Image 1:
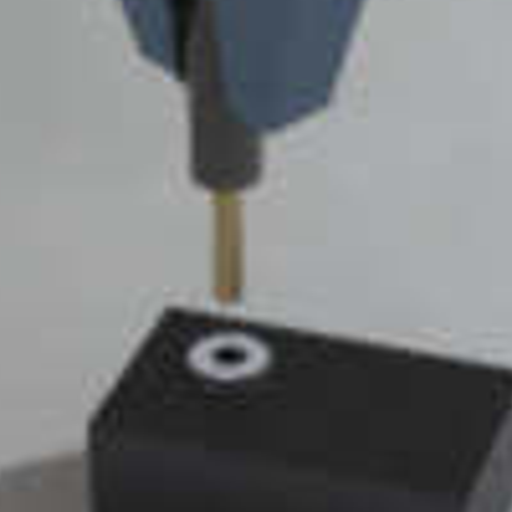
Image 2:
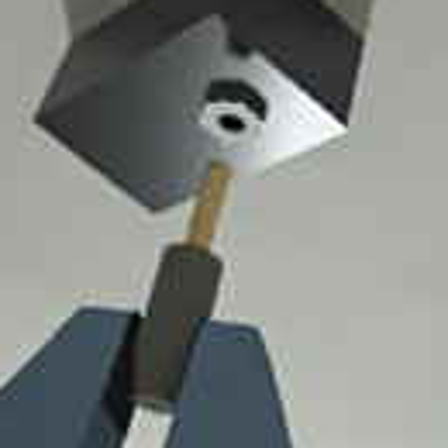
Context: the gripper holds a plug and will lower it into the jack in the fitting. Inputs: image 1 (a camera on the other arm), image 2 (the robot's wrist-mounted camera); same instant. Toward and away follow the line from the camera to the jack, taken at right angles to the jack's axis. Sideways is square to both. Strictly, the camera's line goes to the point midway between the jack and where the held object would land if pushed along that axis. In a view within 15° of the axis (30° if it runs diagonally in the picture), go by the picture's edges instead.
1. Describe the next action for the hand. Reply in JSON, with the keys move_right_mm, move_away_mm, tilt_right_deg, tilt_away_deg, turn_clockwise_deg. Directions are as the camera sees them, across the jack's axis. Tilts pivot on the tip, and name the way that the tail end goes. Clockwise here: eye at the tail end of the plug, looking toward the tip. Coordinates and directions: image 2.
{"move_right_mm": -0.2, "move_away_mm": -0.1, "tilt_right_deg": 0, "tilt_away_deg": 0, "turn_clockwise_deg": 0}
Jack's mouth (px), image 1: [229, 356]
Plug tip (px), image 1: [228, 299]
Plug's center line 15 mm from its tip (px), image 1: [227, 195]
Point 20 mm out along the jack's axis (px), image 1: [227, 221]
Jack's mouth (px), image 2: [232, 123]
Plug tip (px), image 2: [220, 165]
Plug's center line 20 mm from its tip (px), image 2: [189, 272]
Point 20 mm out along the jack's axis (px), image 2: [202, 224]
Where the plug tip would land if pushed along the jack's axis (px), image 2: [233, 124]
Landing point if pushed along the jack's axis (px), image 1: [229, 355]
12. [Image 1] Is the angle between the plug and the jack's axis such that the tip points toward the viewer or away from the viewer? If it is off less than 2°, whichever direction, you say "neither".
neither
